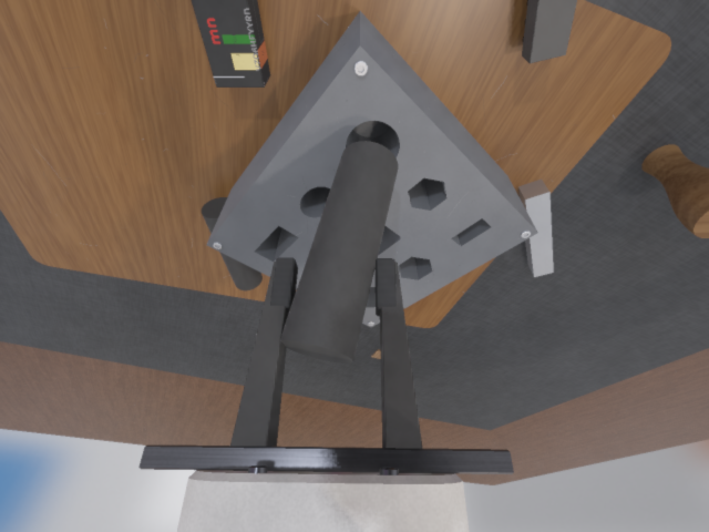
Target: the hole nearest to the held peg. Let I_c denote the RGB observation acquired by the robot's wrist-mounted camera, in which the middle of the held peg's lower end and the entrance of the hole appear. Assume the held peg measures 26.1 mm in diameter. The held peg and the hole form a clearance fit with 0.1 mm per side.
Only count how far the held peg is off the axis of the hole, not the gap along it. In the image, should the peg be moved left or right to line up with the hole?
Right

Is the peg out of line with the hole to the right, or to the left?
left

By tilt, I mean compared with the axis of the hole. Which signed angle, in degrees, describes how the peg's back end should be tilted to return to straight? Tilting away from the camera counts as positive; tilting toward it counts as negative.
-16°

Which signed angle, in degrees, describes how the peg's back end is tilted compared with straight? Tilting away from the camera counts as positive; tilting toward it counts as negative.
+16°

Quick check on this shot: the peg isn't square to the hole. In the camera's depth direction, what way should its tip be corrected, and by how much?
Away from the camera, 16°

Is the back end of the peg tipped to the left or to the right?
left

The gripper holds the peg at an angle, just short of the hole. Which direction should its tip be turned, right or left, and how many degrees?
Left, 14 degrees

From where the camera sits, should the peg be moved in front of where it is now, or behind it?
behind

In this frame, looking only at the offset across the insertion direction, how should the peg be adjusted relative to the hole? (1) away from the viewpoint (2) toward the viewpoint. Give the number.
1
